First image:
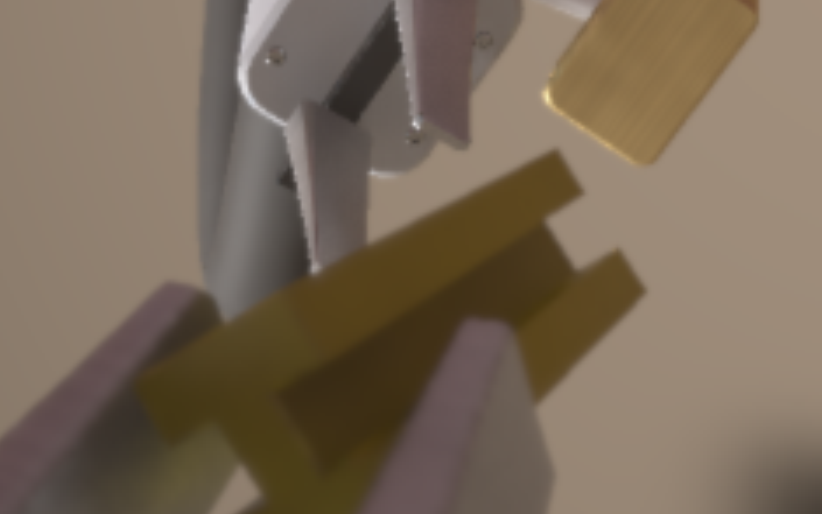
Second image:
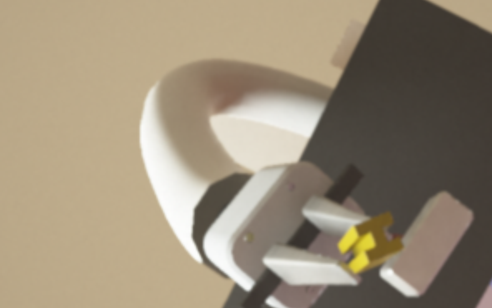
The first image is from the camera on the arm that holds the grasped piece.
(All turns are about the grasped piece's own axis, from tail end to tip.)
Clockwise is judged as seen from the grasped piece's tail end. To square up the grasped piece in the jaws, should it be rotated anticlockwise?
No
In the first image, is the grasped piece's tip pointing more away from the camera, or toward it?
Away
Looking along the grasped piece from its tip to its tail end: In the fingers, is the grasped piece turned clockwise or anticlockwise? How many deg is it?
30.9 degrees clockwise
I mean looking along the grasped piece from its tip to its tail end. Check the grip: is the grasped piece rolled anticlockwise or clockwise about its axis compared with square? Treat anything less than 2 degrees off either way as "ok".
Clockwise
